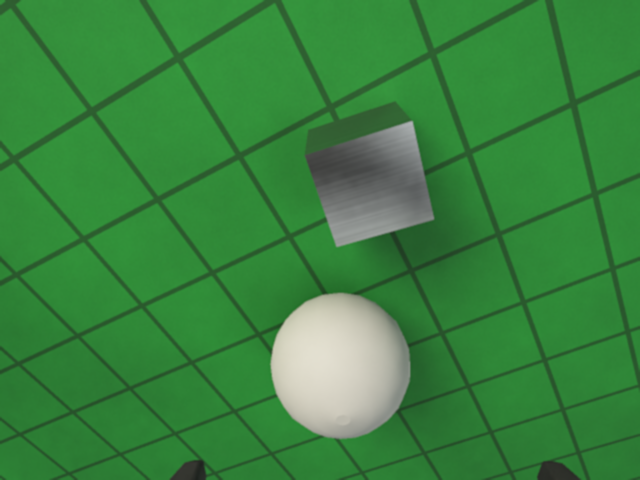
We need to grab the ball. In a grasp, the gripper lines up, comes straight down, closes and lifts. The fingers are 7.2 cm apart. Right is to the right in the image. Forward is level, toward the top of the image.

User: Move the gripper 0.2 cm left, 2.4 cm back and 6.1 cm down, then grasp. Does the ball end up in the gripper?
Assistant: Yes.

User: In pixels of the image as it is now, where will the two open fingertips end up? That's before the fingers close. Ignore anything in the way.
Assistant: [248, 355] and [443, 355]
